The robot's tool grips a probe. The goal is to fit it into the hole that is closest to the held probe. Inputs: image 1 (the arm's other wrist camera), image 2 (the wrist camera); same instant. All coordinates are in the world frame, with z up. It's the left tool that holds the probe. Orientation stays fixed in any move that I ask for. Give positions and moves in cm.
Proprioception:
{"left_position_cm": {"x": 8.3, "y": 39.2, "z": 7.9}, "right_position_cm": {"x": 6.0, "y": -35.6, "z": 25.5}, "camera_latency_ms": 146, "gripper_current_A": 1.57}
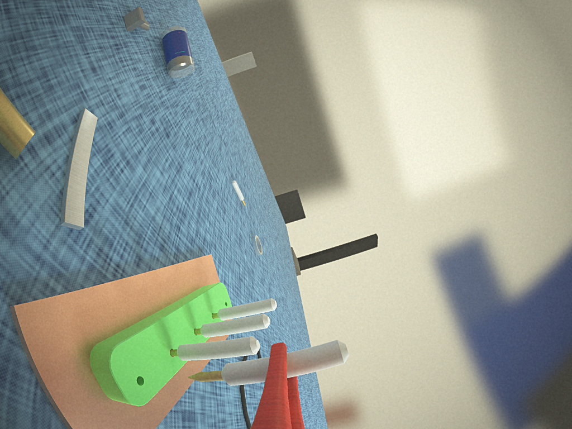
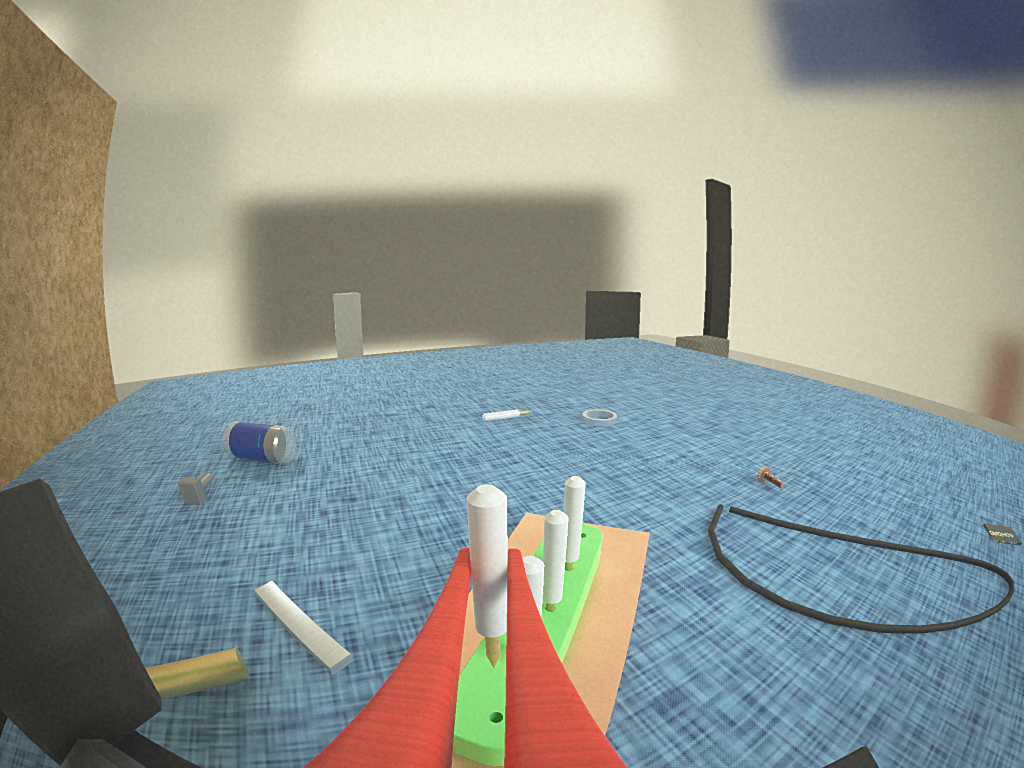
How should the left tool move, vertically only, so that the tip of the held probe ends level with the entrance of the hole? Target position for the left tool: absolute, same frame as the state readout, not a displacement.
{"x": 8.3, "y": 39.2, "z": 5.6}
